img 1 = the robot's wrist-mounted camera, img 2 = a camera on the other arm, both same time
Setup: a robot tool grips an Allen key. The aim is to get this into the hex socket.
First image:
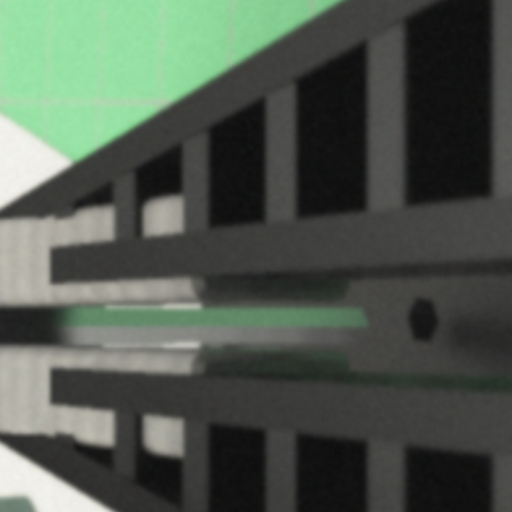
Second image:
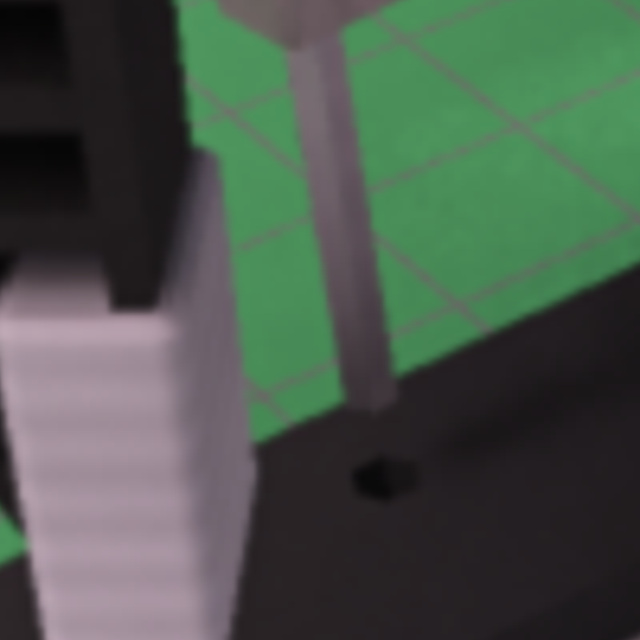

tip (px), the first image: [357, 325]
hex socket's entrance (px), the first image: [422, 320]
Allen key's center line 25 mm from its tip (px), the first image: [69, 325]
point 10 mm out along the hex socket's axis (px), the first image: [315, 323]
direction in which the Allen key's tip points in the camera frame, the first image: [0.94, 0.00, 0.35]
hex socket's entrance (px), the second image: [386, 478]
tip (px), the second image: [370, 396]
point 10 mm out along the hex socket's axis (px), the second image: [363, 323]
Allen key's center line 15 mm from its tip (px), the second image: [329, 142]
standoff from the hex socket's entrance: 5.8 mm
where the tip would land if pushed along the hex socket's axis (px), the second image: [383, 485]
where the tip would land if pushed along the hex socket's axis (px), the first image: [419, 324]

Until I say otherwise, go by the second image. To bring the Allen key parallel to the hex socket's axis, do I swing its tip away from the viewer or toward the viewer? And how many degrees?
away, 1 degree

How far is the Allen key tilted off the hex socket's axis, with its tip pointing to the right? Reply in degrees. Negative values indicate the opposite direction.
1

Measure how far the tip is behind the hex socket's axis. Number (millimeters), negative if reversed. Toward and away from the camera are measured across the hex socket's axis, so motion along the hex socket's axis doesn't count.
-0.5

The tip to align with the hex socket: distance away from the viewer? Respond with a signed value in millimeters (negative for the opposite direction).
0.5

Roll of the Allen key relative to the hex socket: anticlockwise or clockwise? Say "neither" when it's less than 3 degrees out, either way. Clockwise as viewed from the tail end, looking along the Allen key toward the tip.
anticlockwise

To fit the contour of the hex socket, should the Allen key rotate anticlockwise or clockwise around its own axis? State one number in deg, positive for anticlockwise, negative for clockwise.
-7
